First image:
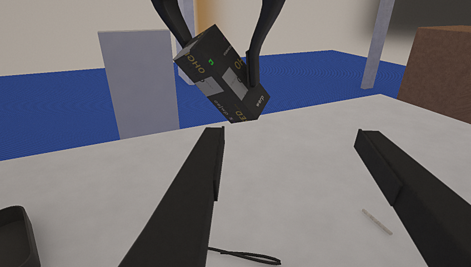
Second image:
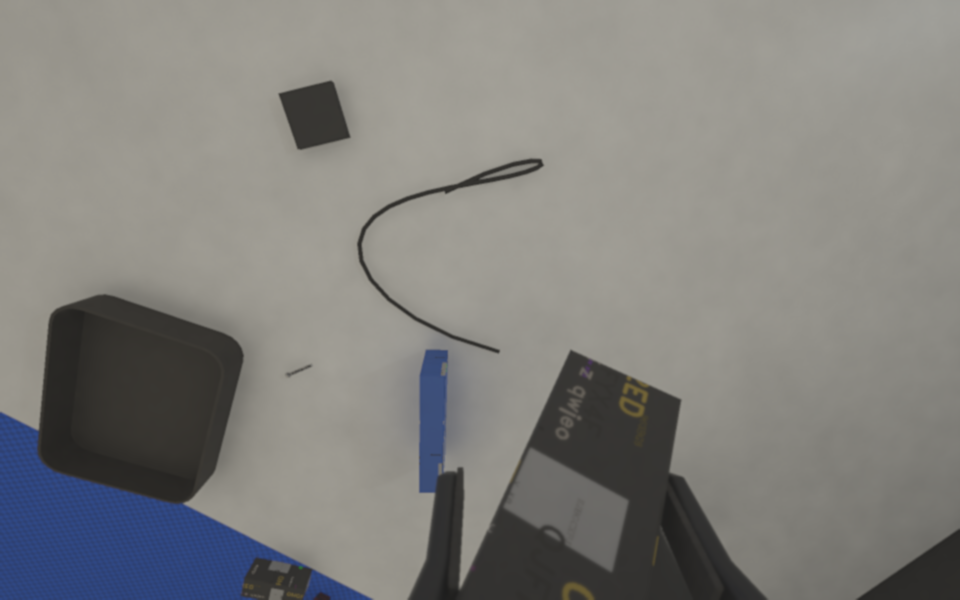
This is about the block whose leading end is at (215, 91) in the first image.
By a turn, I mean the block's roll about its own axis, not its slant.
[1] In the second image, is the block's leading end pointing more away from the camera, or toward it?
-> away
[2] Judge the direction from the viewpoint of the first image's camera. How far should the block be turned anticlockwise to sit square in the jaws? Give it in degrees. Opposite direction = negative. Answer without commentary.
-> -27
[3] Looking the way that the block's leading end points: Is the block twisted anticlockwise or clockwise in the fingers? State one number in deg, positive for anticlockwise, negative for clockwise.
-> -27
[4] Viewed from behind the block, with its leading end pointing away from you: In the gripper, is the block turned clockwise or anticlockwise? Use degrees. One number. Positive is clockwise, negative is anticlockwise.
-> 27
